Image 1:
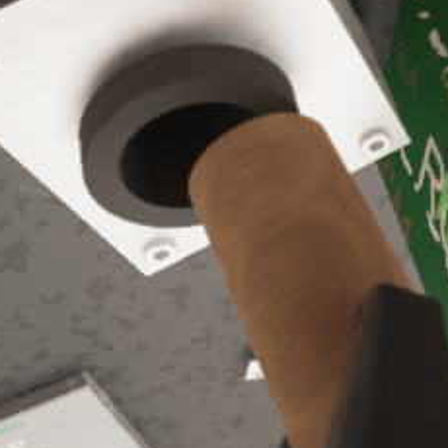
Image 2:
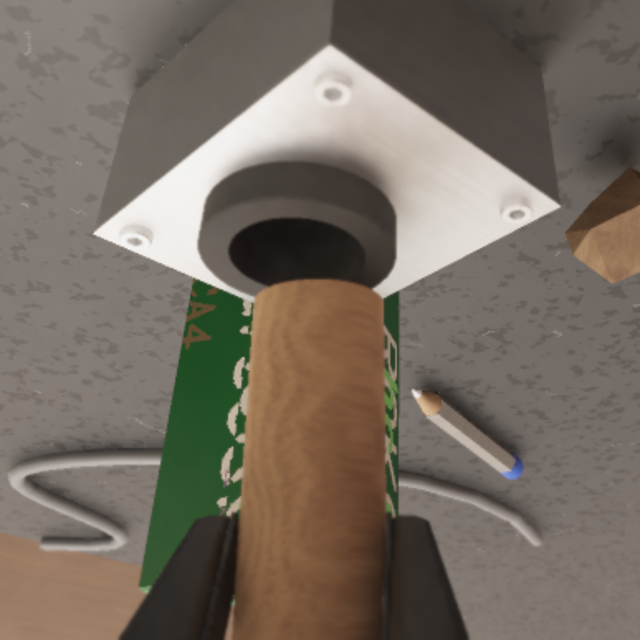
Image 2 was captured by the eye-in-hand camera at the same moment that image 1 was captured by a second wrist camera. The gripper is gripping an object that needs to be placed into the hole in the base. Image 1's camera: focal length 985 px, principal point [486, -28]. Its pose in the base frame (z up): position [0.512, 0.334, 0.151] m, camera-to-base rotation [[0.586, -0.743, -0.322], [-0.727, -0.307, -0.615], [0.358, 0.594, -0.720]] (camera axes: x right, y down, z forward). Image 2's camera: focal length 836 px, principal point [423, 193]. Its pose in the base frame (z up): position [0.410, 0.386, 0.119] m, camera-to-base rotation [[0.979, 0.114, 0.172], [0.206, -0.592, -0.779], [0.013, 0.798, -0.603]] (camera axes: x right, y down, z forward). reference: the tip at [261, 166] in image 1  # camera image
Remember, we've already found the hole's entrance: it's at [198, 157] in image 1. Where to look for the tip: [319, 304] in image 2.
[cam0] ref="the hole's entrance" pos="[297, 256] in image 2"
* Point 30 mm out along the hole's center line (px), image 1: [231, 319]
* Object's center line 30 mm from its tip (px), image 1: [337, 324]
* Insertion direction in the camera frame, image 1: [-0.36, -0.59, 0.72]
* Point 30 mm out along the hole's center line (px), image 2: [282, 425]
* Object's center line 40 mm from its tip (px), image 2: [312, 549]
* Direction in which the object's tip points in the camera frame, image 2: [-0.03, -0.88, 0.47]
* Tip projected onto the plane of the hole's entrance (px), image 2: [321, 281]
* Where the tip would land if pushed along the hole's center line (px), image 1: [256, 145]
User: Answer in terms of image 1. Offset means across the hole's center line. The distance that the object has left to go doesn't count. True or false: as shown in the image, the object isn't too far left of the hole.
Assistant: True
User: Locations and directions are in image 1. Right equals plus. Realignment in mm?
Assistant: -8.9 mm
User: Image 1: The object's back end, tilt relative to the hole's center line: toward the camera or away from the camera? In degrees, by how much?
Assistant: Away, 3°
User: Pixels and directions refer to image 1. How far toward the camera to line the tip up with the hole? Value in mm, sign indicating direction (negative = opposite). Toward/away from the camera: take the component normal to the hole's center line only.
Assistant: 0.8
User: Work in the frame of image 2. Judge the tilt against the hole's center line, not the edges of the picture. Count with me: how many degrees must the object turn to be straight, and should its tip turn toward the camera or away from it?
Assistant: 9 degrees, away from the camera.
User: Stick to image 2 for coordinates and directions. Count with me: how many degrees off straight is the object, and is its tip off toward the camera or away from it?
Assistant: 9 degrees, toward the camera.
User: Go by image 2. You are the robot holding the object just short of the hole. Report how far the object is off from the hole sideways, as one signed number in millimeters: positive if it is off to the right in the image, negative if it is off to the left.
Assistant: +4.4 mm
